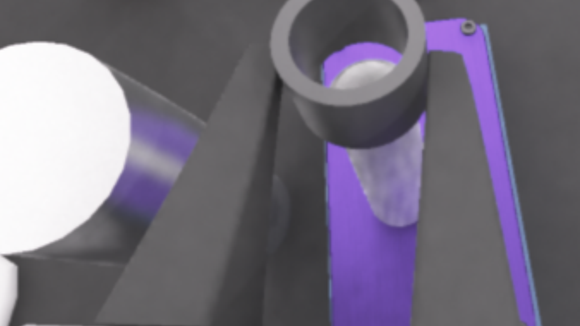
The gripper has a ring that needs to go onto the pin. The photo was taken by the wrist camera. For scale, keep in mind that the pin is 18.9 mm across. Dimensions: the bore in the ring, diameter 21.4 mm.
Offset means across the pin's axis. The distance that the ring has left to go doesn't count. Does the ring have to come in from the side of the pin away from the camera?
No
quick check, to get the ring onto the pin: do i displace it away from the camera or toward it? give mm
away from the camera, 2 mm
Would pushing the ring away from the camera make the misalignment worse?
No
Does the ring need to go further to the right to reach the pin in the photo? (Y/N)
Y
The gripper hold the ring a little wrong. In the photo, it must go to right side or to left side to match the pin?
Right side
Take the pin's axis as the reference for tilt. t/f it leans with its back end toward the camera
true
